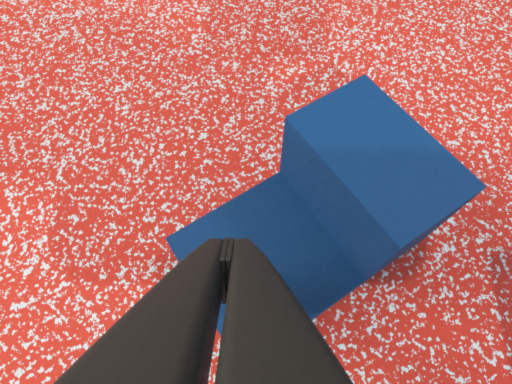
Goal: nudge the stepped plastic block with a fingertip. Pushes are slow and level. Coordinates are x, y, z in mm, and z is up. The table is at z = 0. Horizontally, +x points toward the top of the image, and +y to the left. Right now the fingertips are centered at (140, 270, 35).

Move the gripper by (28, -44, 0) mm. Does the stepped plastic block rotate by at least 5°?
No

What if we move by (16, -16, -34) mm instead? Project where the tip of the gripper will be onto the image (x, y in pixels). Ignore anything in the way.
(272, 247)

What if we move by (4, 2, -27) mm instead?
(230, 267)
